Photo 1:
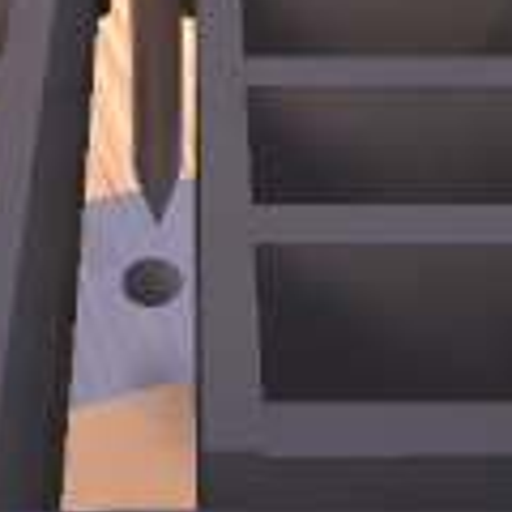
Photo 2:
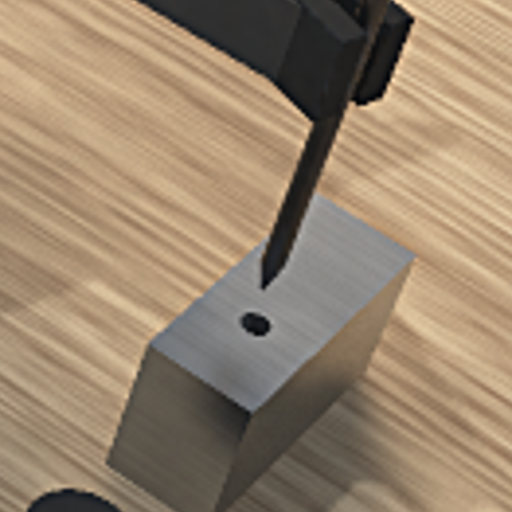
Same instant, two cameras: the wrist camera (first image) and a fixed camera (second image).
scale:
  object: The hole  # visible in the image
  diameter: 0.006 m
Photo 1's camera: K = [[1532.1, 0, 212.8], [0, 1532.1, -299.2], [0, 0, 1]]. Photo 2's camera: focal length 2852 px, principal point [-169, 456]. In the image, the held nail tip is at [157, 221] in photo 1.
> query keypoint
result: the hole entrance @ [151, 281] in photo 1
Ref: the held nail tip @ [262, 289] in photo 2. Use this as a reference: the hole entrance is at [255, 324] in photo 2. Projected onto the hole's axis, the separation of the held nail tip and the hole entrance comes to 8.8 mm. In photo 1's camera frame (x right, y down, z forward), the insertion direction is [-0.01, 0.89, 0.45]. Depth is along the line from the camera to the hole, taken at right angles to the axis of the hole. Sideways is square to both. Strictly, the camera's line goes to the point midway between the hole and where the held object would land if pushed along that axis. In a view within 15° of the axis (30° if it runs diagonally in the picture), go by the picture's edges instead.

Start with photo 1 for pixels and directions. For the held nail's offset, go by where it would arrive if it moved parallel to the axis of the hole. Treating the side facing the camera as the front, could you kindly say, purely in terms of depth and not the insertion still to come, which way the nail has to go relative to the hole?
Toward the back

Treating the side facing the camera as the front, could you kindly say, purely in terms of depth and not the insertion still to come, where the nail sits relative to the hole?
In front of it

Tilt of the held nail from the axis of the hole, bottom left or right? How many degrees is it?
0°

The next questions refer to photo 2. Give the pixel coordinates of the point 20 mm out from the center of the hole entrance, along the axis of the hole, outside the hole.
[285, 248]

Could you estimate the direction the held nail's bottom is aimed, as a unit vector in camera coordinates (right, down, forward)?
[-0.16, 0.66, 0.73]

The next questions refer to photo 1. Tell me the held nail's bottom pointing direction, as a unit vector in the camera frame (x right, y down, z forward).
[-0.01, 0.89, 0.45]

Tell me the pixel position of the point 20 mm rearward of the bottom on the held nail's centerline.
[156, 53]

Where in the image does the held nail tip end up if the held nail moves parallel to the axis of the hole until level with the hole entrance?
[157, 289]

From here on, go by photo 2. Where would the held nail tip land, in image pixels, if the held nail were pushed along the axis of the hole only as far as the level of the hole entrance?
[249, 322]

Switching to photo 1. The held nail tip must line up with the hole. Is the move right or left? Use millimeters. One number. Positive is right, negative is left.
-0.6

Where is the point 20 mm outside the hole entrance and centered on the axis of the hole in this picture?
[150, 122]

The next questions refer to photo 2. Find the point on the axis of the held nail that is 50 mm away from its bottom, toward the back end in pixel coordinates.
[341, 86]
